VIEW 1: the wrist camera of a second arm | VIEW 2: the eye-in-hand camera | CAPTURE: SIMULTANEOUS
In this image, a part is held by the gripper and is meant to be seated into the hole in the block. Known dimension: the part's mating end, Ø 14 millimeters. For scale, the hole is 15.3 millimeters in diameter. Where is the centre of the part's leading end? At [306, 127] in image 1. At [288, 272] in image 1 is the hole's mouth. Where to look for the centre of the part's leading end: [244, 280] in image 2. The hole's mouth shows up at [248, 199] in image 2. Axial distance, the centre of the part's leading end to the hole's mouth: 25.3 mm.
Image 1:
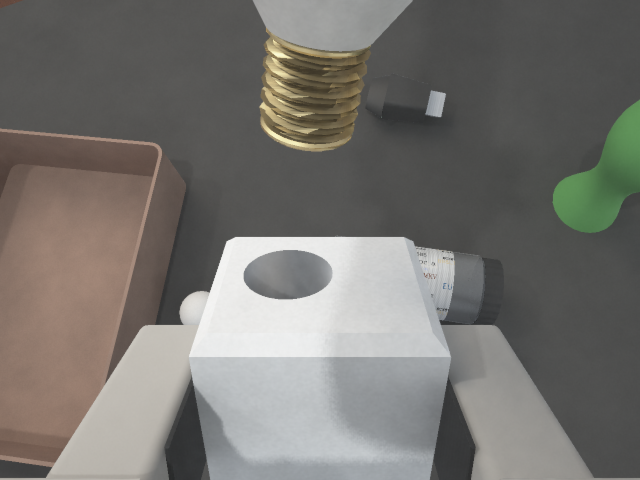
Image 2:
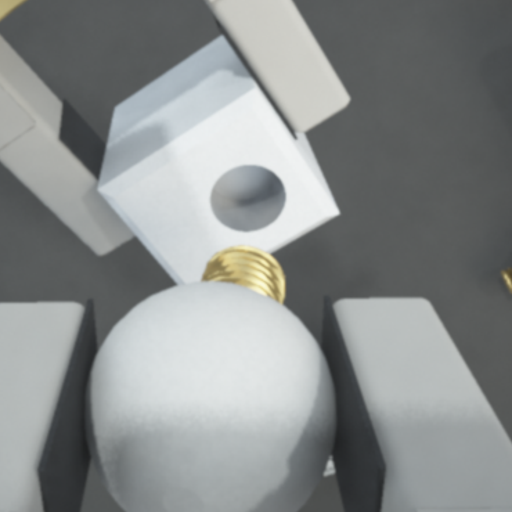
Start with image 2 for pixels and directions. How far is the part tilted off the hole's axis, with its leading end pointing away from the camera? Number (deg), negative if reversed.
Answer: 7
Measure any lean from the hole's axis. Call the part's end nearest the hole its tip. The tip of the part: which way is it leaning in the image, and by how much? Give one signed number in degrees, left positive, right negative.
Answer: -12°
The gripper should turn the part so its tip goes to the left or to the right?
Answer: So the tip goes to the left.
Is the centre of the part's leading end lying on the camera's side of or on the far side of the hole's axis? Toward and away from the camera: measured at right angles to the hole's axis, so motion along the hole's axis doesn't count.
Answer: Far side
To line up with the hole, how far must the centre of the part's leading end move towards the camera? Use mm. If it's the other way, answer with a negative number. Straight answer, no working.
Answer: 1.2
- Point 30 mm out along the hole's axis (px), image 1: [281, 94]
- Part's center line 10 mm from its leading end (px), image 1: [315, 60]
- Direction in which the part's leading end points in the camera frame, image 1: [-0.14, 0.74, 0.65]
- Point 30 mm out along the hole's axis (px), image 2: [266, 287]
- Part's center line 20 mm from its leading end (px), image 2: [225, 350]
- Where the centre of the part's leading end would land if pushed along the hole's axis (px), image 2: [232, 207]
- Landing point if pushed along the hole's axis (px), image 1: [308, 273]
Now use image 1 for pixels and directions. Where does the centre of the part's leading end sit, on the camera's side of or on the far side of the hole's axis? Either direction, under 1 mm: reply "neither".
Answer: neither
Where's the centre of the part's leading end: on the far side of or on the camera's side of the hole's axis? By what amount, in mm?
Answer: 0.4 mm to the camera's side
